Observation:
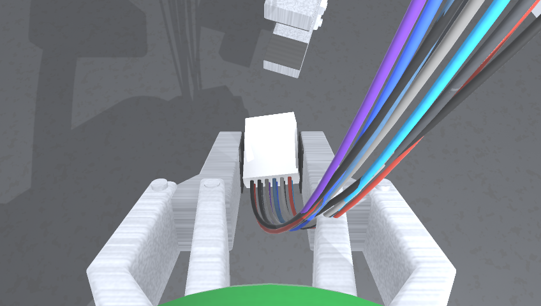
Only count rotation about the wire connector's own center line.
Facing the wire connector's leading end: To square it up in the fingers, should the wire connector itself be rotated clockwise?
No
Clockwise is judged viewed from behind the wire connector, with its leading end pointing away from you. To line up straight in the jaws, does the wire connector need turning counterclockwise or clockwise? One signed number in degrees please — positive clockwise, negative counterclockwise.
12
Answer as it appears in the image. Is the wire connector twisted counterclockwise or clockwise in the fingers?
Counterclockwise
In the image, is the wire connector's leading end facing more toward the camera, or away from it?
Away
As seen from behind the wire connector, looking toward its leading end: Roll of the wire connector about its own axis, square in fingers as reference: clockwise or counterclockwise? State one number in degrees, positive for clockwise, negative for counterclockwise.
-12
